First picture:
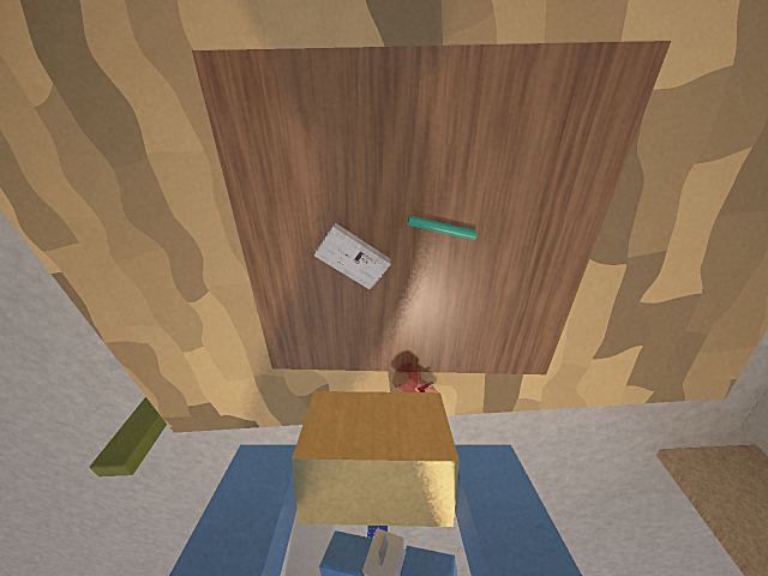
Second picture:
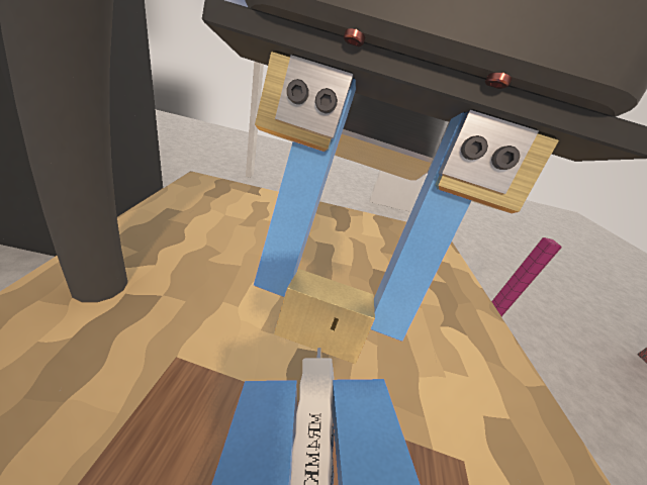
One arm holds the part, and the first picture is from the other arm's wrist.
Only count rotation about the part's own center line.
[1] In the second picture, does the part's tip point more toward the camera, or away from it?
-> away

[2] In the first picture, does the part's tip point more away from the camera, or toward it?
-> toward

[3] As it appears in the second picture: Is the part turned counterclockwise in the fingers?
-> yes

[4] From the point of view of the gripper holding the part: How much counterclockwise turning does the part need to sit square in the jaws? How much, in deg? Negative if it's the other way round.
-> -6
